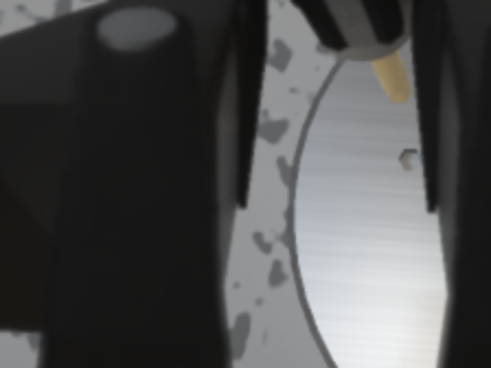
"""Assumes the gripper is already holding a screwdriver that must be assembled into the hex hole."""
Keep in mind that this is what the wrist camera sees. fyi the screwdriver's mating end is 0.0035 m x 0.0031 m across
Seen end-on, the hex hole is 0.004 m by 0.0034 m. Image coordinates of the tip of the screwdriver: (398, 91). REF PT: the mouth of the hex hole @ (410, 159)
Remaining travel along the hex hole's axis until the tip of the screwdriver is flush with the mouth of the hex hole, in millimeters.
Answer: Unclear from nearly end-on: about 28 to 52 mm. A side view would help.
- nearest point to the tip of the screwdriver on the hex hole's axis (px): (412, 113)
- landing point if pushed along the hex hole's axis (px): (399, 141)
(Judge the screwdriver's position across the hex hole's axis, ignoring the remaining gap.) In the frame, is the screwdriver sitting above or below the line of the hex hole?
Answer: Above
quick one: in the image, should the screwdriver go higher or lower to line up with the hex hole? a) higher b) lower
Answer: b
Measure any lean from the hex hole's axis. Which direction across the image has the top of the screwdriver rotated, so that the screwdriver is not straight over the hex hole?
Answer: Left
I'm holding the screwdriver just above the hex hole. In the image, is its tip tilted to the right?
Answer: Yes
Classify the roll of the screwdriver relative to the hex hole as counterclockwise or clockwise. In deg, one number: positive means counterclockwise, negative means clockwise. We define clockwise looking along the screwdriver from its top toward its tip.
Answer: 3
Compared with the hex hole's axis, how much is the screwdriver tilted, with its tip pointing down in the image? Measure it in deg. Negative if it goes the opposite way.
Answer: -2
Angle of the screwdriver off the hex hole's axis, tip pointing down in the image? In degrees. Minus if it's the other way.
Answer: -2
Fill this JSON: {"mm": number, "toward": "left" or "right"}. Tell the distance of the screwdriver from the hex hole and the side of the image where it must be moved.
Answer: {"mm": 2, "toward": "right"}
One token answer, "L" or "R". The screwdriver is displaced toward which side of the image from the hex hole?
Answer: L
